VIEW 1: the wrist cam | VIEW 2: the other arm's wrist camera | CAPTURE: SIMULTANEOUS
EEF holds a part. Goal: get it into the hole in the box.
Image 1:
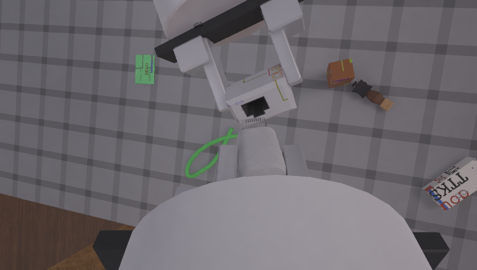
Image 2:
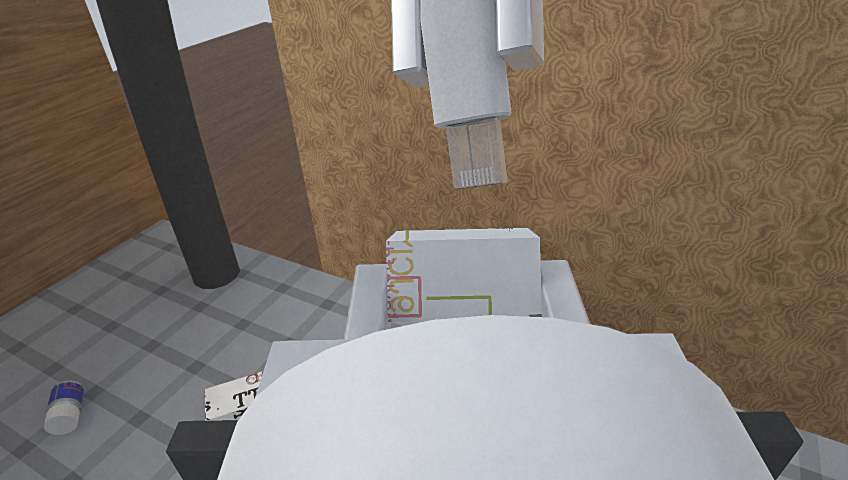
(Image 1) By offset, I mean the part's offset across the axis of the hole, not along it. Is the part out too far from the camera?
Yes

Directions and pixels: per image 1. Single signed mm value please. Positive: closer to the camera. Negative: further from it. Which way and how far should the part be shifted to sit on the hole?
4

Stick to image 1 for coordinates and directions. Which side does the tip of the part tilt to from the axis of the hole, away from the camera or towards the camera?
Away

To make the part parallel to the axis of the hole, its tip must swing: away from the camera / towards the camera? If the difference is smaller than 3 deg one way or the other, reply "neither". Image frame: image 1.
Towards

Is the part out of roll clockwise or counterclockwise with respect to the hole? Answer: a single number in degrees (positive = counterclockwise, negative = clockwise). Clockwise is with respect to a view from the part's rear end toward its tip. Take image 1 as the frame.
-18

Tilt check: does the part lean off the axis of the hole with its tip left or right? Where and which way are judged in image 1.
Left

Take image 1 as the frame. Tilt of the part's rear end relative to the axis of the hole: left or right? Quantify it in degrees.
4 deg right
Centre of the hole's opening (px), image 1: (255, 106)
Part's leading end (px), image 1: (253, 124)
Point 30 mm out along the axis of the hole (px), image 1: (257, 142)
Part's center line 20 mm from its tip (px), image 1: (257, 144)
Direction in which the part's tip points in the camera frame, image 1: [-0.04, -0.48, 0.88]
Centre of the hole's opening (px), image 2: (472, 229)
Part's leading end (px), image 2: (481, 186)
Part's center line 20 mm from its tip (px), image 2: (470, 100)
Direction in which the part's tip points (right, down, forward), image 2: [0.14, 0.99, 0.10]
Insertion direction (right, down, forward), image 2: [0.02, 1.00, 0.00]
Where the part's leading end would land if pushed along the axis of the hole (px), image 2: (482, 229)
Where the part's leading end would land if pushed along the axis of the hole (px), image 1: (253, 112)
